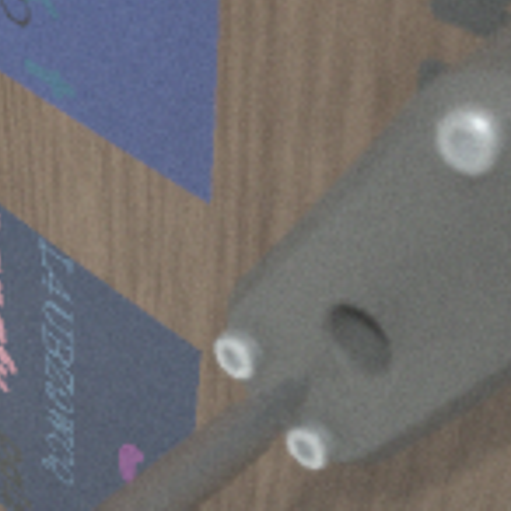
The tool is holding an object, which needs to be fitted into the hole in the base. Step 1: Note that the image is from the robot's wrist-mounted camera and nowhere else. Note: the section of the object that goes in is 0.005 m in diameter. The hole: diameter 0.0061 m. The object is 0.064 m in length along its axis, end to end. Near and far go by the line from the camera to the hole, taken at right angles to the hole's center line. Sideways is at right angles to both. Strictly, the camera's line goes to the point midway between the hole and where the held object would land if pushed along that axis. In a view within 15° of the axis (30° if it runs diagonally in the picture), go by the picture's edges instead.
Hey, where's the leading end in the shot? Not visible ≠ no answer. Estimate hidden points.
[308, 376]

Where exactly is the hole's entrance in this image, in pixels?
[355, 341]

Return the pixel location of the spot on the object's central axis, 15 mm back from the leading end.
[178, 483]

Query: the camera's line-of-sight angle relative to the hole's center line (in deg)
54.0°

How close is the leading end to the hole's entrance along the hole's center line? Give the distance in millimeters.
0.2 mm

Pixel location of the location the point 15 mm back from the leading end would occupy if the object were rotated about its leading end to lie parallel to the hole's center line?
[175, 475]

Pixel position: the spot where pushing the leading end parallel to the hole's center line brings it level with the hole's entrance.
[309, 375]

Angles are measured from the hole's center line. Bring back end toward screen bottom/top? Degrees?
Toward screen top, 2.7°

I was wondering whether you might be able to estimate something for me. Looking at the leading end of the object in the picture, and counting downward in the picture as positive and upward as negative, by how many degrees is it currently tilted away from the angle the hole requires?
-2.7°

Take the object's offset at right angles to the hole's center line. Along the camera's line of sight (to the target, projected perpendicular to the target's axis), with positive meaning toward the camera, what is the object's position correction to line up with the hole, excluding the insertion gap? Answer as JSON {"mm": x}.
{"mm": 7.8}

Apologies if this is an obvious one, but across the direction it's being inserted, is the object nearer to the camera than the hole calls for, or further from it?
further
